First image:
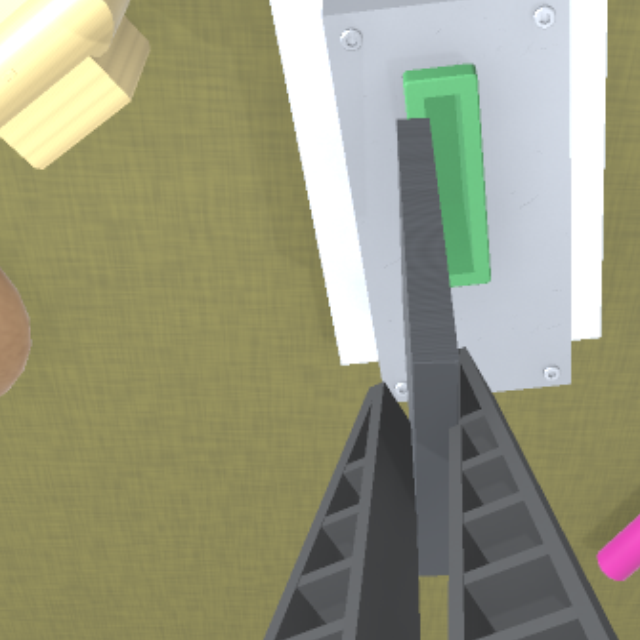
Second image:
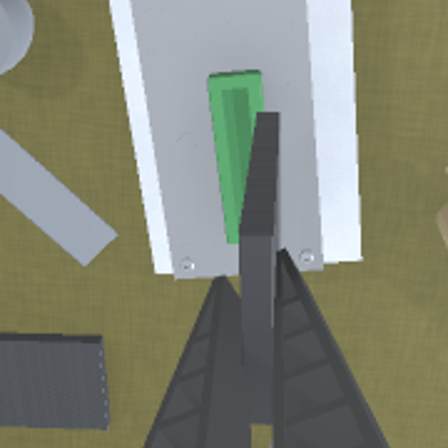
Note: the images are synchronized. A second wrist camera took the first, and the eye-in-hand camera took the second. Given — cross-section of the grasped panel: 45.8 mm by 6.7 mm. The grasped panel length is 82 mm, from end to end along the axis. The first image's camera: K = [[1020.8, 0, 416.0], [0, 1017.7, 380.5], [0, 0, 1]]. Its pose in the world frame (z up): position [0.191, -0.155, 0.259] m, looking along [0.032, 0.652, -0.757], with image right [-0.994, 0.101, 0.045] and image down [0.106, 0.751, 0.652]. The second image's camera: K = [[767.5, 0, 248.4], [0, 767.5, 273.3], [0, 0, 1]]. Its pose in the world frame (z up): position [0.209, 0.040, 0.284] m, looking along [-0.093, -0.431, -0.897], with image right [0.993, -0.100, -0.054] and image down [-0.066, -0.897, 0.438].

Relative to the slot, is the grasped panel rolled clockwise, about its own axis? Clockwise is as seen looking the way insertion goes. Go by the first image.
Yes
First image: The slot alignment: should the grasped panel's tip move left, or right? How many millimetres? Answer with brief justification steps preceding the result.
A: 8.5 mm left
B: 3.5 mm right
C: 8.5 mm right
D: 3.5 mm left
Tip at (415, 216), slot at (450, 190)
Gap along the axis ≈ 14.8 mm
Pushed straight in, it lands at (412, 182)
Its miss has a component of 37.2 px left
Scale that way ≈ 4.36 px/mm
Offset = 37.2 / 4.36 = 8.5 mm
So: C
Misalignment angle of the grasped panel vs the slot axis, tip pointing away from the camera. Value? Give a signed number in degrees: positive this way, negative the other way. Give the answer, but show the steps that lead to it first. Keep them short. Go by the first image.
If it were straight, the grasped panel would be seen about 32° from end-on
It's seen about 29° from end-on
Its tail end leans 32 - 29 = 3° toward the camera, so its tip points away from the camera
So: +3
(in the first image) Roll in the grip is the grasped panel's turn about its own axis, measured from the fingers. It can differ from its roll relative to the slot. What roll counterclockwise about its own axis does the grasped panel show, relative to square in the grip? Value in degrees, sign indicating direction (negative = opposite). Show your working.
Across its tip, its midline runs from (399, 217) to (430, 216)
Square in the fingers, that would run from (401, 223) to (428, 210)
So it's rolled about 26° clockwise
So: -26
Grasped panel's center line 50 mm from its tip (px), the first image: (426, 354)
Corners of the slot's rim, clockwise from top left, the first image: (423, 98), (460, 93), (474, 272), (442, 276)
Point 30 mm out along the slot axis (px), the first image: (460, 264)
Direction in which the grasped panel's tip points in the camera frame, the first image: [-0.04, -0.62, 0.78]
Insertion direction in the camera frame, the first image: [-0.04, -0.65, 0.76]
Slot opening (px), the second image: (242, 163)
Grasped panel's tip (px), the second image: (269, 187)
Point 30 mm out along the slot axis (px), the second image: (235, 196)
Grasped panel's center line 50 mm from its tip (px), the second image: (263, 264)
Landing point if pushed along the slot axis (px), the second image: (270, 171)
